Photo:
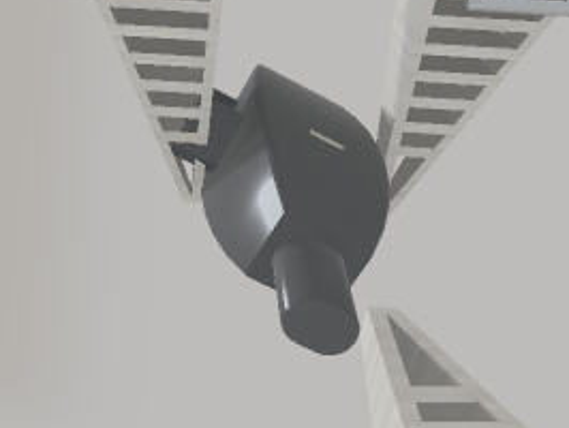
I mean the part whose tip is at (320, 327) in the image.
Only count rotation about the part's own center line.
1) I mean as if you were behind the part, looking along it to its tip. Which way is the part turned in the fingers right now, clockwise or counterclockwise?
counterclockwise
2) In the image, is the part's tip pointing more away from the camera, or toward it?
toward
